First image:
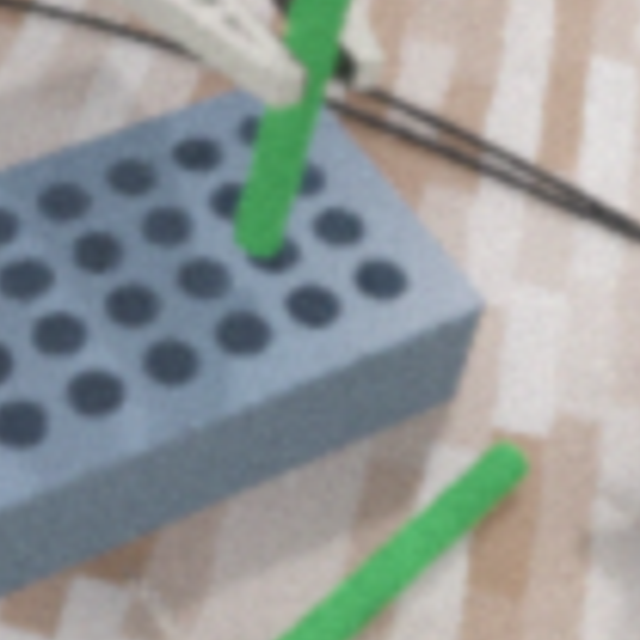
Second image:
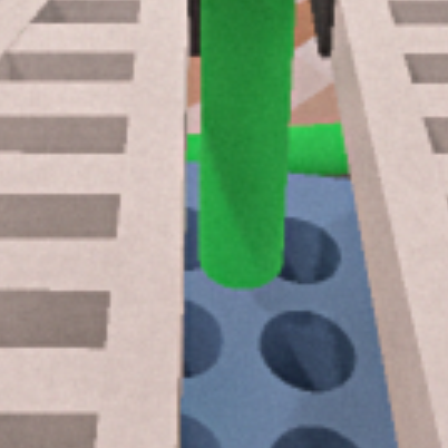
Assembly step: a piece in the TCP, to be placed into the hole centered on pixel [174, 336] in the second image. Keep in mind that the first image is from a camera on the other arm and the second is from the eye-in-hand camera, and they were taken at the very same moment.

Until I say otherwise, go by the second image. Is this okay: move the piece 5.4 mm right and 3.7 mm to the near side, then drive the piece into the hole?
Not yet. That move goes the wrong way. Swing the piece's upper end 8° right, pivoting on its tip. Shift the piece 5.4 mm left and 3.7 mm to the near side. Then push it straight in.
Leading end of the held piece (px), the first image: (255, 243)
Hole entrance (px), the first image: (273, 252)
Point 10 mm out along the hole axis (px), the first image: (277, 216)
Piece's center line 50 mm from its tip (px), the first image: (316, 22)
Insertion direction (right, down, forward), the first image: [-0.05, 0.55, 0.84]
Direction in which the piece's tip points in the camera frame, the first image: [-0.17, 0.59, 0.79]
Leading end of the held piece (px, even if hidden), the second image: (240, 266)
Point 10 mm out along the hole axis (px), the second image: (187, 268)
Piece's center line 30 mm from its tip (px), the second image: (247, 30)
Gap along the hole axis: 8.3 mm
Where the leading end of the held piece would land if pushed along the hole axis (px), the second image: (228, 320)
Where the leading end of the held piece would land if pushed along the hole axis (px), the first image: (252, 273)

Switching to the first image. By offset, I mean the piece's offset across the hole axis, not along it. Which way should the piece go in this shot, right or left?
It should go right.

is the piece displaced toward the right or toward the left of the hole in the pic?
toward the left

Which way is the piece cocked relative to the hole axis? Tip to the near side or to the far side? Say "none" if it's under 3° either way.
Near side

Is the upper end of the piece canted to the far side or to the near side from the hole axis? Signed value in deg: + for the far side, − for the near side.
4
